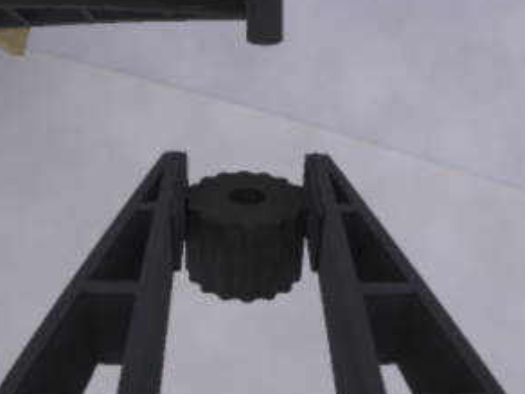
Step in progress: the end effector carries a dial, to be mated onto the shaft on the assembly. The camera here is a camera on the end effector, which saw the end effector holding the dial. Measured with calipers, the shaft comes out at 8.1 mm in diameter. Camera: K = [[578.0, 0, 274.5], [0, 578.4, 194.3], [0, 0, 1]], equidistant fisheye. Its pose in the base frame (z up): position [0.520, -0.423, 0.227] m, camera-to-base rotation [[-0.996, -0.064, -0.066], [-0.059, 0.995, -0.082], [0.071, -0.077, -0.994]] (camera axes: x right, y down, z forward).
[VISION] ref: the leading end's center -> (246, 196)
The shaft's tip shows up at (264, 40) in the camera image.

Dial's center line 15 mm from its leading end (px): (244, 256)
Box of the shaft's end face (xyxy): [246, 34, 282, 45]
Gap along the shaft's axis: 34.7 mm
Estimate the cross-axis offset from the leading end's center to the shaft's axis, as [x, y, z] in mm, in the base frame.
[-3.5, -0.2, -1.3]
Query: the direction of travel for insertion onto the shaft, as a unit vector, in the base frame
[0.05, -1.00, 0.03]
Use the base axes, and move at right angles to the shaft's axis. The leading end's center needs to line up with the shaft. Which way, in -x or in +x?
-x
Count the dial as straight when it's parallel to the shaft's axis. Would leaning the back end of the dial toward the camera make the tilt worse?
No
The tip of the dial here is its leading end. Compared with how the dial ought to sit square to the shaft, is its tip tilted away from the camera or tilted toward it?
Toward it
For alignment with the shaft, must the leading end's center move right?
Yes
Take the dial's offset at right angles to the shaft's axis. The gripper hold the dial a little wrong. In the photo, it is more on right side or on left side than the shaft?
Left side
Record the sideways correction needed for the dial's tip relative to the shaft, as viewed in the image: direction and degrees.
Left, 2°
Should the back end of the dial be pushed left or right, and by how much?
Right, 2°
